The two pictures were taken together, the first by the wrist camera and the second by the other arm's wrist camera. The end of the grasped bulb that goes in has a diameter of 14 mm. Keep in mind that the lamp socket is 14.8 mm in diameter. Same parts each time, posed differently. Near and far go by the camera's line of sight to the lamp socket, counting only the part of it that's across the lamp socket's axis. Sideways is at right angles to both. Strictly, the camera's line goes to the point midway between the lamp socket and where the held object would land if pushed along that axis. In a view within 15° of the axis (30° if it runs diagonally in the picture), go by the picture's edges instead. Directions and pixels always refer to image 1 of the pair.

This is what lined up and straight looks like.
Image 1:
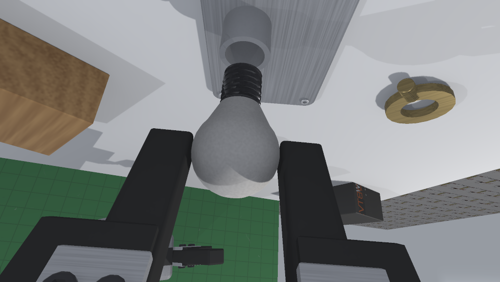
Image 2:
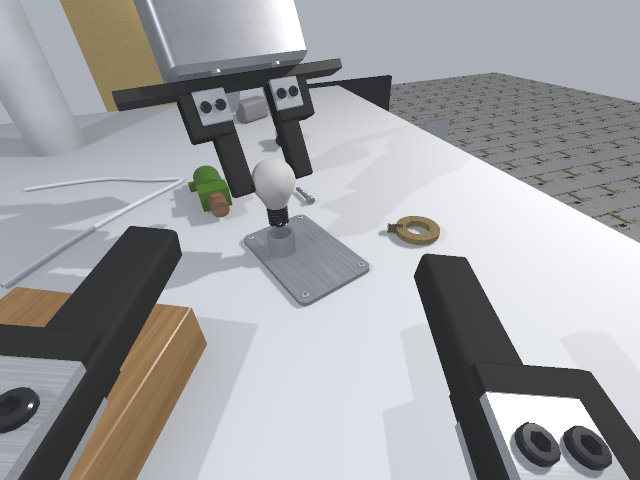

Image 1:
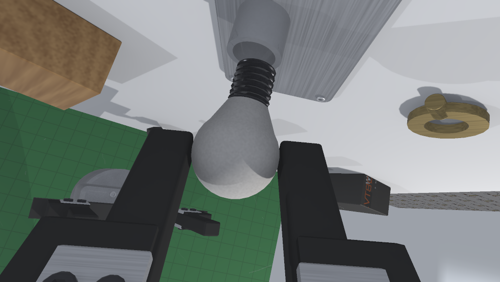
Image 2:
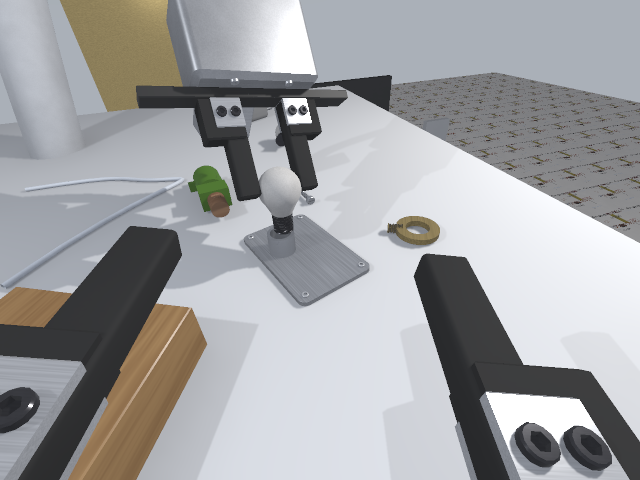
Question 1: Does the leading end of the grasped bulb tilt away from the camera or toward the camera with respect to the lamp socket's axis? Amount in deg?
0°
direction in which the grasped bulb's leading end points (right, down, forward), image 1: [0.22, -0.94, 0.26]

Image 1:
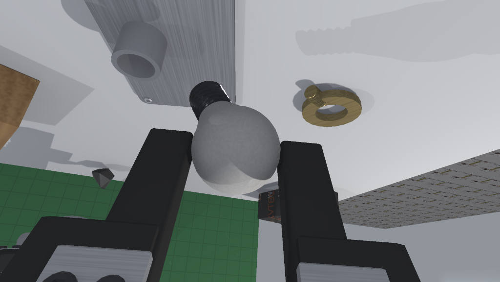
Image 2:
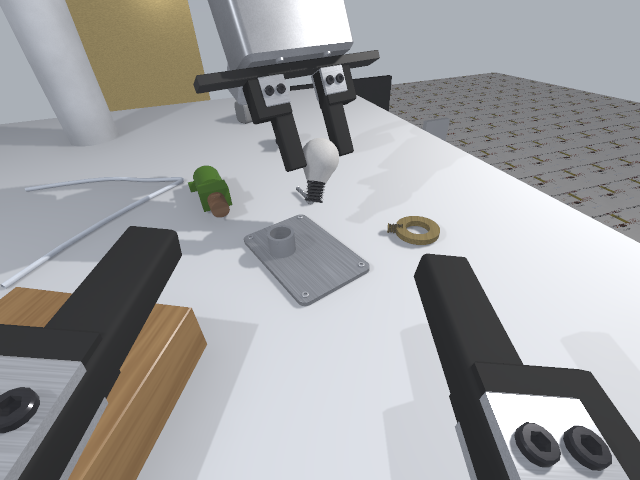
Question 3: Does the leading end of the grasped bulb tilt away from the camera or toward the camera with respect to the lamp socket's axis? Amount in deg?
away, 29°
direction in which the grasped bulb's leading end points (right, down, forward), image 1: [-0.40, -0.65, 0.64]

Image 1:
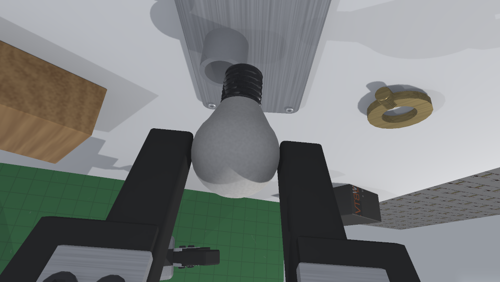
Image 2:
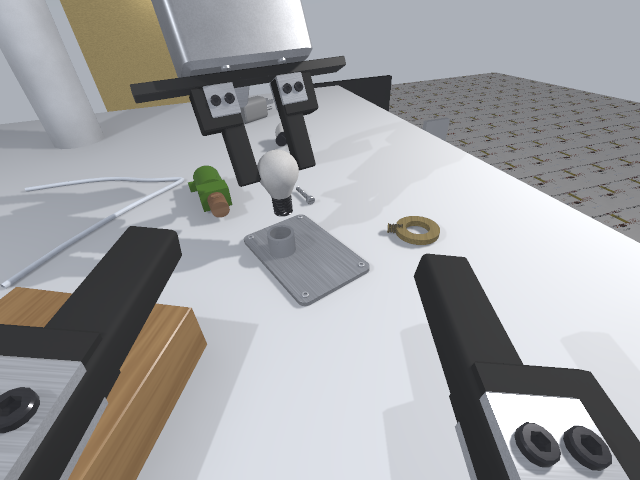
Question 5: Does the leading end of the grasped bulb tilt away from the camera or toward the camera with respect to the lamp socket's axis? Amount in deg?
away, 1°
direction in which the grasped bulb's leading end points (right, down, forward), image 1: [0.07, -0.89, 0.44]

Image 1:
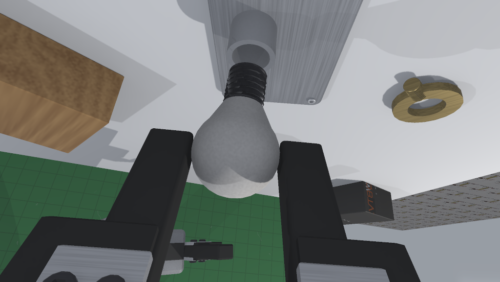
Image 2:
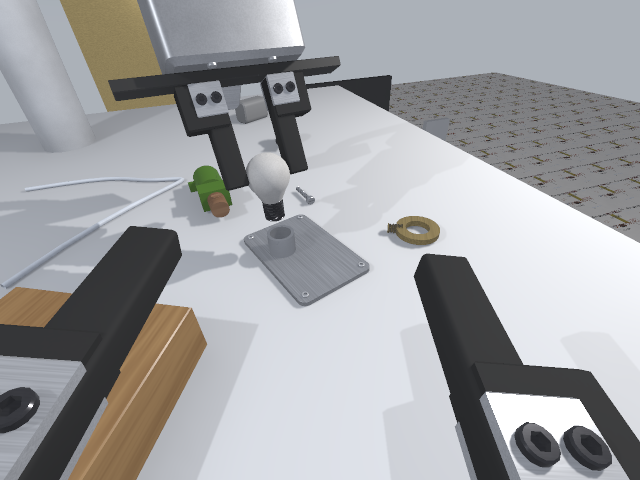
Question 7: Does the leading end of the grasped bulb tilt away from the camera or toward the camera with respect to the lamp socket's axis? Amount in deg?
toward, 1°
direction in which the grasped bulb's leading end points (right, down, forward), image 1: [0.12, -0.91, 0.41]

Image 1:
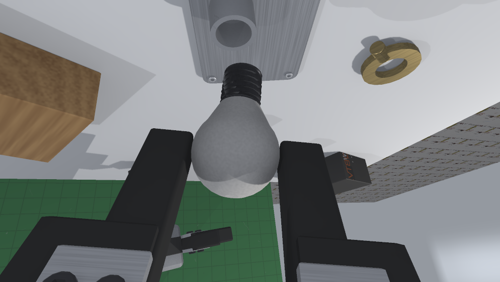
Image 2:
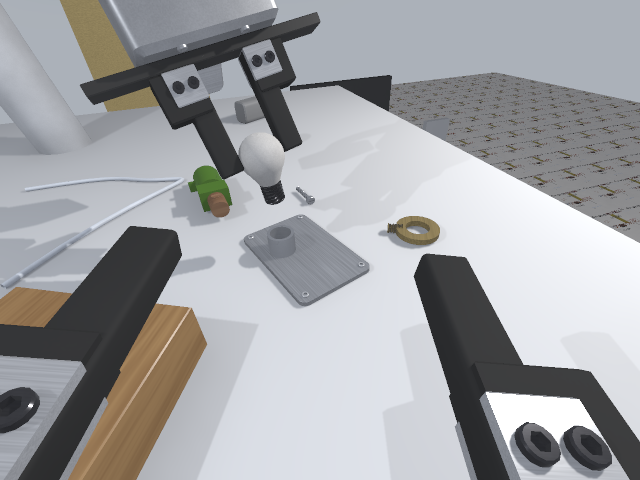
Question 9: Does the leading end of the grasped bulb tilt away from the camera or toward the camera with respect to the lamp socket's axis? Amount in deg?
away, 1°
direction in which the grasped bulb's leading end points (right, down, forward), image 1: [0.06, -0.90, 0.43]
